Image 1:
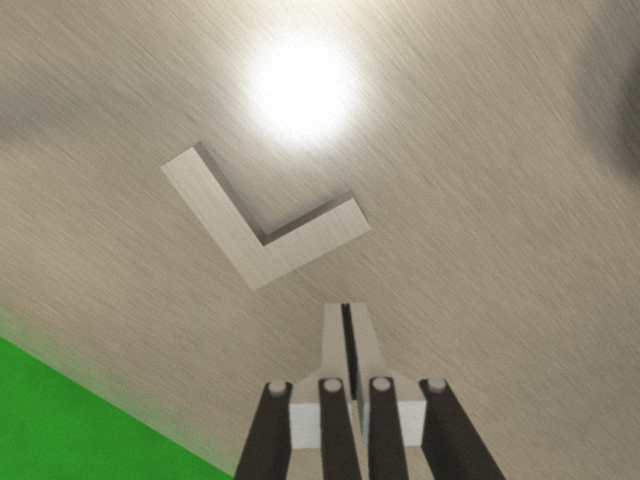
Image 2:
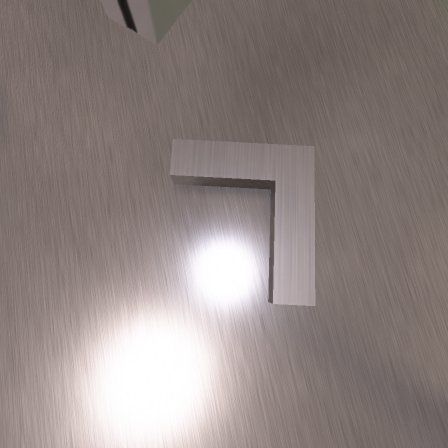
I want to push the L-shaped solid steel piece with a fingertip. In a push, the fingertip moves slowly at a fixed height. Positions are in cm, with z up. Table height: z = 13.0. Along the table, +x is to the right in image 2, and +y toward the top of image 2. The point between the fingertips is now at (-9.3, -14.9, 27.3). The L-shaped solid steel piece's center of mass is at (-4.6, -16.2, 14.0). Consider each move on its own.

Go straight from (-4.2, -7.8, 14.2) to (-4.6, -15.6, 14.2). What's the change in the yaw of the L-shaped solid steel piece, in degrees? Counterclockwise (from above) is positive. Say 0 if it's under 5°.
0

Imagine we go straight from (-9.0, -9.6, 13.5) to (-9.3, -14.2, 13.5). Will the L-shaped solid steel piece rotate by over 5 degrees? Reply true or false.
true

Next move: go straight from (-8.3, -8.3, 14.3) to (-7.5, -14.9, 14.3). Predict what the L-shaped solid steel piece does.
It slides, and turns counterclockwise by about 20° (seen from above).

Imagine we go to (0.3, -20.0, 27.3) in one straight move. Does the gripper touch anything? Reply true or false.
false

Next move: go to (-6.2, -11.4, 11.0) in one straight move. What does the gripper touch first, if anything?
The L-shaped solid steel piece

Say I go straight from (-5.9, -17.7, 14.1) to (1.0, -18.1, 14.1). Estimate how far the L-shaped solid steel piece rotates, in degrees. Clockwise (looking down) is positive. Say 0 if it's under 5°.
-28

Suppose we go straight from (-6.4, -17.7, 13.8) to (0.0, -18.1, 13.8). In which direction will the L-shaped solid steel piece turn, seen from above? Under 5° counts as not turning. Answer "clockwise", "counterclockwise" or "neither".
counterclockwise

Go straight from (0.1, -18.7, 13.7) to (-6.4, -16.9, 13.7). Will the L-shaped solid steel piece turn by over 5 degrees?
Yes.

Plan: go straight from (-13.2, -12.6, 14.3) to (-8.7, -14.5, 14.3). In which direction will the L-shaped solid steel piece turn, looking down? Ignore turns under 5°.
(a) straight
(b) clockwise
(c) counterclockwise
a

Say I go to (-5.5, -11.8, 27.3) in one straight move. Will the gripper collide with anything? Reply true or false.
false

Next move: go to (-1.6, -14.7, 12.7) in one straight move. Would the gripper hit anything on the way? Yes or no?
Yes
